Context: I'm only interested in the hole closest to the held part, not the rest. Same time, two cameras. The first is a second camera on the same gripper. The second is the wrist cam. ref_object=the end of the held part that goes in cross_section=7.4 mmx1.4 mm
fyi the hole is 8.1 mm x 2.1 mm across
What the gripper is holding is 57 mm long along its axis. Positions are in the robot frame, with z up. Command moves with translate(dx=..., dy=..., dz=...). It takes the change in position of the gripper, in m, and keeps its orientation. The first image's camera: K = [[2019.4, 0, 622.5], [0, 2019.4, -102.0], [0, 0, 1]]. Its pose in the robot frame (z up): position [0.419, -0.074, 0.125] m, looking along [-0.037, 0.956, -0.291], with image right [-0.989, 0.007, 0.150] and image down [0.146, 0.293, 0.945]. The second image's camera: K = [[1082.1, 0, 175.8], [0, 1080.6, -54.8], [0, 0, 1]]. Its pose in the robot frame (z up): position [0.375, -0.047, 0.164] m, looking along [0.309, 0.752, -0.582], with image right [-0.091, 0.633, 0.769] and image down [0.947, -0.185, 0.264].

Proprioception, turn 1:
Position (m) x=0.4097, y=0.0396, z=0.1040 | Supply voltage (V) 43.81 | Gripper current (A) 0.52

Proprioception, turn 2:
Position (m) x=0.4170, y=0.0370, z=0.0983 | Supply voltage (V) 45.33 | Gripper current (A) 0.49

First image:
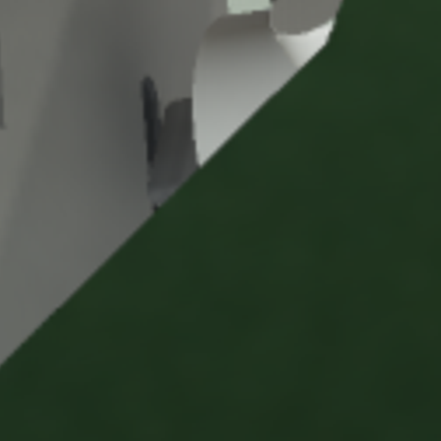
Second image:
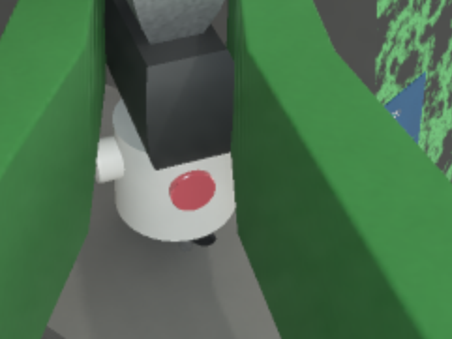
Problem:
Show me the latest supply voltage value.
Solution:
45.33 V
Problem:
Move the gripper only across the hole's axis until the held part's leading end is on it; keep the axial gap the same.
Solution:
translate(dx=-0.0002, dy=0.0017, dz=-0.0006)
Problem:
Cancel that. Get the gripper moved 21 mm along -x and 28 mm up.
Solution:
translate(dx=-0.0210, dy=0.0000, dz=0.0280)
